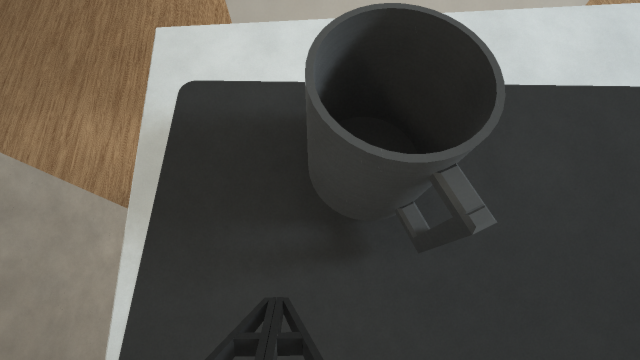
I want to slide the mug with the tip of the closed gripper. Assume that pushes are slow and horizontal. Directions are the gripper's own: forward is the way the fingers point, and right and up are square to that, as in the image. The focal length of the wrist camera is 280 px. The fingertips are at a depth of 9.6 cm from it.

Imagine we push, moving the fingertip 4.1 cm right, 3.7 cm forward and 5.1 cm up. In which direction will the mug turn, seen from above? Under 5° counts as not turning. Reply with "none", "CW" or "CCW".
none

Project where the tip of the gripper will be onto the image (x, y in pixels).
[379, 142]

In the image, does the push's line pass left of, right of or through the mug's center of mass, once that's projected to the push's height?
Through it

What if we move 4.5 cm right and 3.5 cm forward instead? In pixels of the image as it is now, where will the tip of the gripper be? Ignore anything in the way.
[382, 252]

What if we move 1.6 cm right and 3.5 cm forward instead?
[320, 252]

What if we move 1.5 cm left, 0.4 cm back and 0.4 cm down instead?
[229, 321]

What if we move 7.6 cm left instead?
[51, 306]

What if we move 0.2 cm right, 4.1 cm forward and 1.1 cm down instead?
[291, 266]

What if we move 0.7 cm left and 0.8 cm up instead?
[254, 283]
